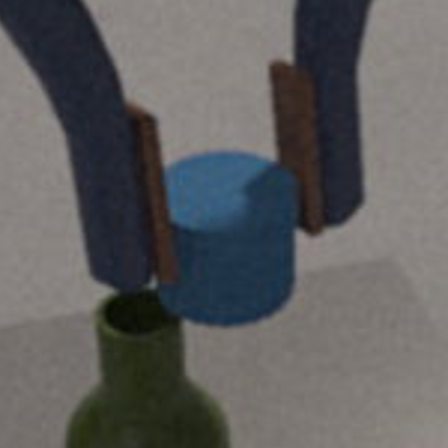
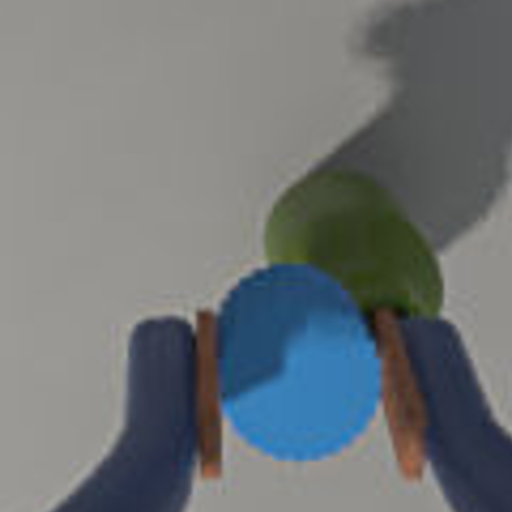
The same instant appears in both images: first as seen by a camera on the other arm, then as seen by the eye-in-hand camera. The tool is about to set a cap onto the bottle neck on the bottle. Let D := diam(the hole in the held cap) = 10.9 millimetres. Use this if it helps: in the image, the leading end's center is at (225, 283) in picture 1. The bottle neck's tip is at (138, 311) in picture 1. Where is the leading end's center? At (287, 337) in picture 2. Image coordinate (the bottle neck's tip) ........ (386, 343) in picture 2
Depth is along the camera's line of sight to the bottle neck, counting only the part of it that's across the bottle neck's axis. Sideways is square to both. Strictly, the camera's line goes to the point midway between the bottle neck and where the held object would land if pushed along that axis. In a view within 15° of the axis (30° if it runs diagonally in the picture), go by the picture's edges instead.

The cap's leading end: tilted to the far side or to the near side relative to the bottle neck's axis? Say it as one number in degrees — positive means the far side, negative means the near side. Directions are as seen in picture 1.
0

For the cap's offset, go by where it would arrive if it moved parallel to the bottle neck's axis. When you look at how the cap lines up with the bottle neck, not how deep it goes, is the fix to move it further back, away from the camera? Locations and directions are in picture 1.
No

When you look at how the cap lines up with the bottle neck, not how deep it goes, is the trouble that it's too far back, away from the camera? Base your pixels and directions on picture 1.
Yes
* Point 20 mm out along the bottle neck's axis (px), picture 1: (128, 166)
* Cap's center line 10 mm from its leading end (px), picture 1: (224, 214)
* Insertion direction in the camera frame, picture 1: [0.02, 0.77, 0.64]
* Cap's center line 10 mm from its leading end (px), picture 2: (296, 368)
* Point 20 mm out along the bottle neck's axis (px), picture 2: (419, 411)
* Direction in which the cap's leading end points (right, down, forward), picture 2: [0.00, -0.04, 1.00]
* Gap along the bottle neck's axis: 0.8 mm
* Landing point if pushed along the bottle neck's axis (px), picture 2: (287, 334)
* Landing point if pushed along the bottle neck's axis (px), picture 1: (225, 289)
